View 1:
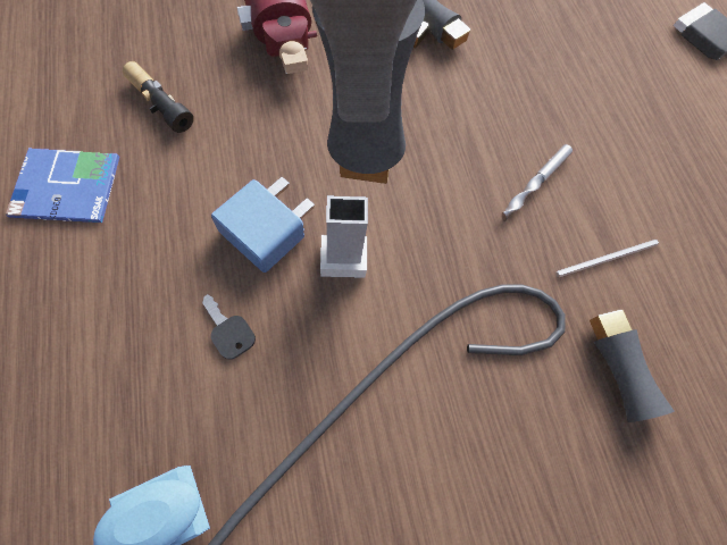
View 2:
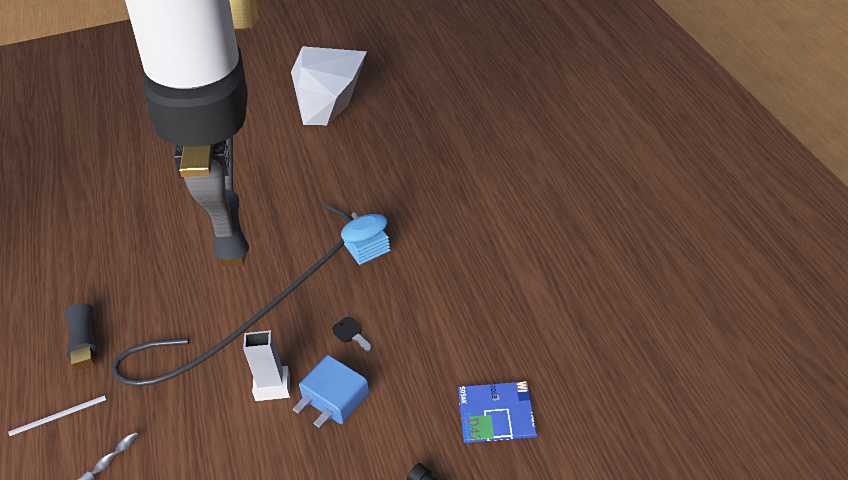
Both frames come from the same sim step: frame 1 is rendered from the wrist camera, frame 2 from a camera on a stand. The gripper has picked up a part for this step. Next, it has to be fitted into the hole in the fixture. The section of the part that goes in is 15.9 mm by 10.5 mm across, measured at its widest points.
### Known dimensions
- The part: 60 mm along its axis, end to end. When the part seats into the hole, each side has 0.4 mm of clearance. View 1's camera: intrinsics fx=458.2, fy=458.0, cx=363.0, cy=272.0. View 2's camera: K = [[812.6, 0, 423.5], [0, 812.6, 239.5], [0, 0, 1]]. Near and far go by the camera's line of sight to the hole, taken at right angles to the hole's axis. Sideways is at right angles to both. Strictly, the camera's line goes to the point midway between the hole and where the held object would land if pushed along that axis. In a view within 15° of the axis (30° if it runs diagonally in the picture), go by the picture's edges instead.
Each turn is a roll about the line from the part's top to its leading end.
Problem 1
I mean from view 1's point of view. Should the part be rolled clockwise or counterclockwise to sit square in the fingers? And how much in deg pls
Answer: counterclockwise, 9°
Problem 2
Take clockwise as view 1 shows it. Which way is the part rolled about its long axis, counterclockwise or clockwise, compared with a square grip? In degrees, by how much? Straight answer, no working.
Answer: clockwise, 9°
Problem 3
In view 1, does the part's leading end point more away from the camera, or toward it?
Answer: away
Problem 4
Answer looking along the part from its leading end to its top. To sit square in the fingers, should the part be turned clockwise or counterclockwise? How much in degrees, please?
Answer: clockwise, 9°
